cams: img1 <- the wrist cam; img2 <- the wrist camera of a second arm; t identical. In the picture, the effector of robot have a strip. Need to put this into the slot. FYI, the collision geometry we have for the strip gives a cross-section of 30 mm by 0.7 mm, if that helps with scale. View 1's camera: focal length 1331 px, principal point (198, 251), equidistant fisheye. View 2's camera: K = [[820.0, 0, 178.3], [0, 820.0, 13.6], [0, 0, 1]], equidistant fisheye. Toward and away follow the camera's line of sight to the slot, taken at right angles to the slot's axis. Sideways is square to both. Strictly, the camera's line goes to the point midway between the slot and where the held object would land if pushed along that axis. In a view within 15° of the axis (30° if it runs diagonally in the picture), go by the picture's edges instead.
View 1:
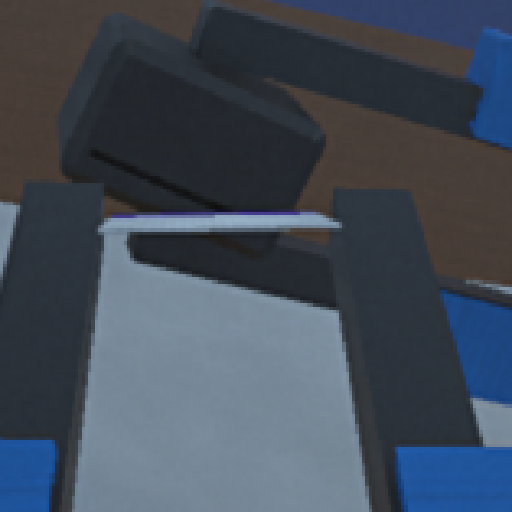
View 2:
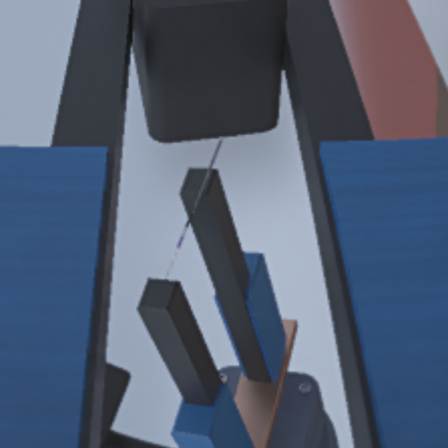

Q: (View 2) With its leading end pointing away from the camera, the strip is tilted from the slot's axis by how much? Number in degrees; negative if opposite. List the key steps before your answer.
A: Leading end at (204, 181)
30 mm back along its center line: (180, 242)
If it were straight, that would be at (203, 259)
The difference has a component of 13.6 px farther from the camera
At about 2.69 px/mm, that's 13.6 / 2.69 = 5.1 mm
Its tail end leans asin(5.1 / 30) = 10° that way, so its leading end points closer to the camera
=> -10

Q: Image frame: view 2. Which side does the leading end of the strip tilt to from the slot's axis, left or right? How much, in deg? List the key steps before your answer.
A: Leading end at (204, 181)
30 mm back along its center line: (180, 242)
If it were straight, that would be at (203, 259)
The difference has a component of 23.3 px left
At about 3.62 px/mm, that's 23.3 / 3.62 = 6.4 mm
Its tail end leans asin(6.4 / 30) = 12° that way, so its leading end points right
=> right, 12 deg

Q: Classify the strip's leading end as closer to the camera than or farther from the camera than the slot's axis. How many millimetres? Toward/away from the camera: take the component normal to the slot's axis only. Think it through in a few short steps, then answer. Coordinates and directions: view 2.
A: View 2: leading end at (204, 181), slot at (228, 78)
View 1: leading end at (213, 214), slot at (170, 188)
Let g be the gap along the axis, d the offset away from view 2's camera, and s the offset to the right in view 2
s ≈ -5.1 mm
In view 2 it looks 26.2 mm out along the axis: 0.8 g - 0.6 d - 0.01 s = 26.2
In view 1 it looks 4.6 mm across the axis (right is positive): -0.83 d - 0.56 s = 4.6
Solving: g = 31.1 mm, d = -2.1 mm
=> closer, 2.1 mm

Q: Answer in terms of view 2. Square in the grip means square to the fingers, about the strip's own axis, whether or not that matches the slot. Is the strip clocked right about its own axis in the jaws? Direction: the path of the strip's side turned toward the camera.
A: no

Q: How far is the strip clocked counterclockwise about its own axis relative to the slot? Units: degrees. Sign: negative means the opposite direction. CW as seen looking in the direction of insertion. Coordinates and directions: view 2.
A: 26
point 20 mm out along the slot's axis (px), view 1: (183, 221)
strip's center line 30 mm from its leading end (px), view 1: (217, 224)
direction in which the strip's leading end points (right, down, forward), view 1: [-0.01, -0.07, 1.00]
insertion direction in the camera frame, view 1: [-0.12, -0.32, 0.94]
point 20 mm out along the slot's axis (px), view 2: (226, 143)
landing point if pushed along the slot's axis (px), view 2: (206, 83)
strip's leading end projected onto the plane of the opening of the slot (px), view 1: (189, 163)

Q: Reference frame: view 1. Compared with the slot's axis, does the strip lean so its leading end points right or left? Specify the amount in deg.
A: right, 1 deg

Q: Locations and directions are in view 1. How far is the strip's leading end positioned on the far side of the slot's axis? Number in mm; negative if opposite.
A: -2.9

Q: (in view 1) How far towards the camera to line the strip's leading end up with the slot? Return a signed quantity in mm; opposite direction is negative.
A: -2.9
